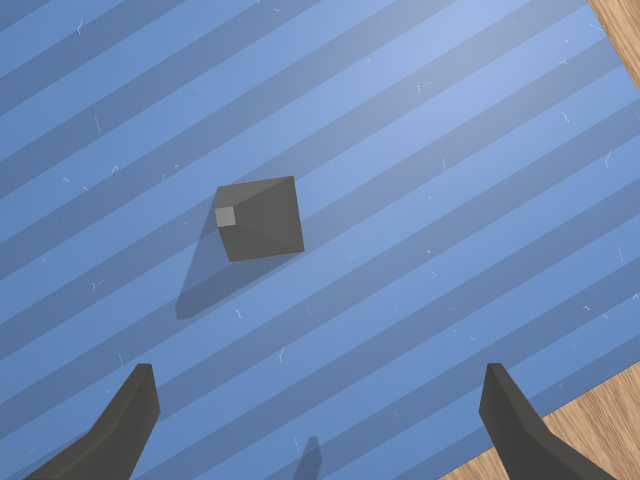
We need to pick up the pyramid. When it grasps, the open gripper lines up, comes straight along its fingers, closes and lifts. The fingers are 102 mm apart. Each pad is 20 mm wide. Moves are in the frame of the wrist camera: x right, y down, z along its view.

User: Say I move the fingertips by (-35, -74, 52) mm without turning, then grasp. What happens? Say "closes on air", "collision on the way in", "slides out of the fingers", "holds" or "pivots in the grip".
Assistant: slides out of the fingers

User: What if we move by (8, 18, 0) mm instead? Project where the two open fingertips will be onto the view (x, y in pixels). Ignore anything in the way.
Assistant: (180, 448) and (506, 448)

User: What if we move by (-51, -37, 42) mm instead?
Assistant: (72, 263) and (318, 262)

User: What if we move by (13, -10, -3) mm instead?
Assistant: (196, 360) and (530, 360)

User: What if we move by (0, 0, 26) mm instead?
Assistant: (183, 364) and (455, 364)

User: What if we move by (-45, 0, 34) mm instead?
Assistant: (78, 358) and (336, 357)

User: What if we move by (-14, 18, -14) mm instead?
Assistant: (85, 471) and (451, 471)
